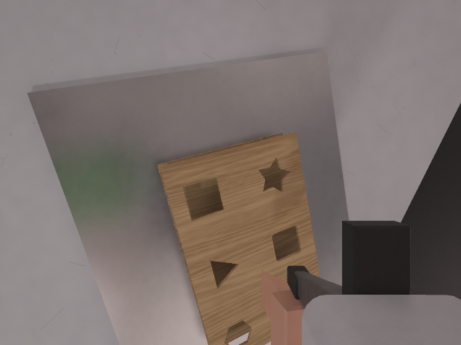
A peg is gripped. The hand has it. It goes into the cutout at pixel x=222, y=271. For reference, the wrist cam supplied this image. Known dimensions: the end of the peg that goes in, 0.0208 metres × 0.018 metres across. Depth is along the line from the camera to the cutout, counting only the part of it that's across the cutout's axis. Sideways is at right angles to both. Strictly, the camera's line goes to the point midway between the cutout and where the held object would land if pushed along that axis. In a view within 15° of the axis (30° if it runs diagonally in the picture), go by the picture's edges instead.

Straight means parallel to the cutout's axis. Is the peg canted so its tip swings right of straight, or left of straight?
Right

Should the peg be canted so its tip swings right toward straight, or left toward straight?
Left

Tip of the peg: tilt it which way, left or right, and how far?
2° to the left

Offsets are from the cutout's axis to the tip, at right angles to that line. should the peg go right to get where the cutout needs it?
no

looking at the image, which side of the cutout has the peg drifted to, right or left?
right

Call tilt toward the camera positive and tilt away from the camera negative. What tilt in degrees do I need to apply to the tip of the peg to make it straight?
+9°

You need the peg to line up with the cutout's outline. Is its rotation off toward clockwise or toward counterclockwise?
It's off toward clockwise.

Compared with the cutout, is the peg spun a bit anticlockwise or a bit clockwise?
clockwise

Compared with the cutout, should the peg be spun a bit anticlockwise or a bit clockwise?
anticlockwise
